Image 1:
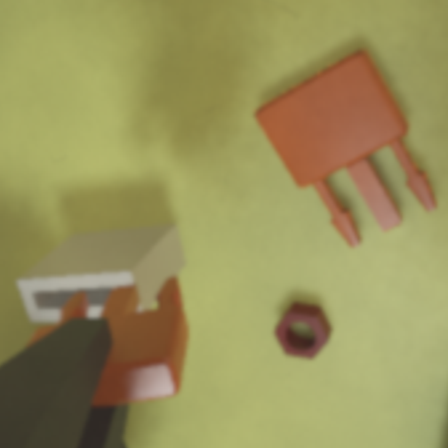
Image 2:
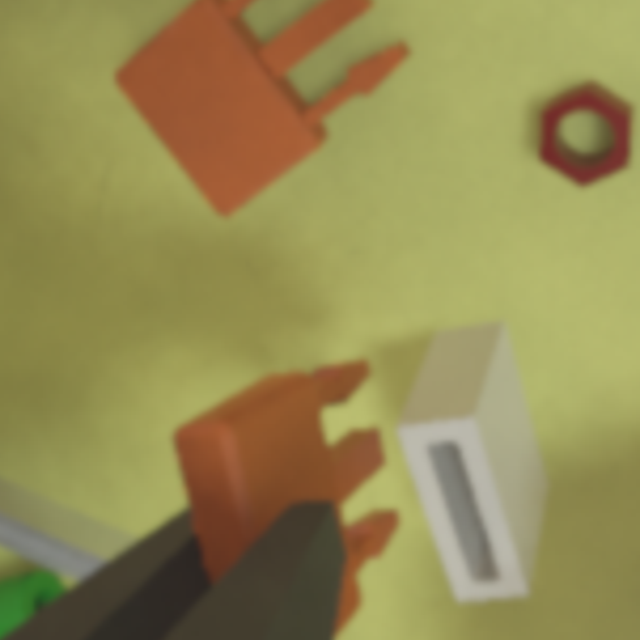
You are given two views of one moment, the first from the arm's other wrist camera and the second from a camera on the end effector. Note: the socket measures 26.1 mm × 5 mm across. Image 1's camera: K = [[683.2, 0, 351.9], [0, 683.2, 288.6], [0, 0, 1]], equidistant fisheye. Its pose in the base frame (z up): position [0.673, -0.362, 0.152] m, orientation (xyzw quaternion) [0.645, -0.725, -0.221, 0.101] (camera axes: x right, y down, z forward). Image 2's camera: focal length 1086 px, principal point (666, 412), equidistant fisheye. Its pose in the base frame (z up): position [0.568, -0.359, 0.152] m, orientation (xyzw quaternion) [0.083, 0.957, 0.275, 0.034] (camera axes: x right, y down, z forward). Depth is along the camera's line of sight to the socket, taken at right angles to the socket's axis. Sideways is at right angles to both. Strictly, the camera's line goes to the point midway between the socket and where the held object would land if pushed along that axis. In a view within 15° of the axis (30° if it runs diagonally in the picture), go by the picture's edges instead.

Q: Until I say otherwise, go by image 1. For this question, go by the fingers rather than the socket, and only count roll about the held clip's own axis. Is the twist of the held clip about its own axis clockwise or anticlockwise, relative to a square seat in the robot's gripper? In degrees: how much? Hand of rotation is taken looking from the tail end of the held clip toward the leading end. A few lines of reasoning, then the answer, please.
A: Across its leading end, its midline runs from (76, 301) to (180, 284)
Square in the fingers, that would run from (75, 299) to (180, 287)
So it's rolled about 3° anticlockwise
Answer: Anticlockwise, 3 deg
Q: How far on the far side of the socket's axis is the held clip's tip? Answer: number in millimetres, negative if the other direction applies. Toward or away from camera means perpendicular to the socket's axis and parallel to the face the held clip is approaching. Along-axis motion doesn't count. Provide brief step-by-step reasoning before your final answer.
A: Image 1: leading end at (127, 293), socket at (77, 298)
Image 2: leading end at (370, 444), socket at (464, 515)
Let g be the gap along the axis, d the offset away from image 1's camera, and s the offset downward in image 1
s ≈ 7.2 mm
In image 1 it looks -8.2 mm out along the axis: 0.66 g + 0.75 d - 0.03 s = -8.2
In image 2 it looks -14.4 mm across the axis (right is positive): 0.89 d + 0.46 s = -14.4
Solving: g = 10.5 mm, d = -19.9 mm
Answer: -19.9
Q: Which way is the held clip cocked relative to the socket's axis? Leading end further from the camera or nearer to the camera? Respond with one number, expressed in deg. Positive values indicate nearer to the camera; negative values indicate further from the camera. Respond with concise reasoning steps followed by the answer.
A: Leading end at (127, 293)
10 mm back along its center line: (118, 313)
If it were straight, that would be at (106, 316)
The difference has a component of 9.9 px nearer to the camera
At about 3.89 px/mm, that's 9.9 / 3.89 = 2.5 mm
Its tail end leans asin(2.5 / 10) = 14° that way, so its leading end points further from the camera
Answer: -14
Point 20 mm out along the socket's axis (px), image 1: (34, 341)
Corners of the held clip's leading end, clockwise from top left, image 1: (73, 292), (178, 275), (182, 294), (78, 310)
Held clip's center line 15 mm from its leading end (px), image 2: (325, 484)
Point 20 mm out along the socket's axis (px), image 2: (439, 607)
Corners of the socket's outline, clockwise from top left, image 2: (424, 443), (457, 439), (502, 581), (471, 583)
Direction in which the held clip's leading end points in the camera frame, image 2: [0.11, -0.28, 0.95]
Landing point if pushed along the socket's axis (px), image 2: (388, 401)
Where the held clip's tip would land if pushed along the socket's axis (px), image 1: (147, 271)
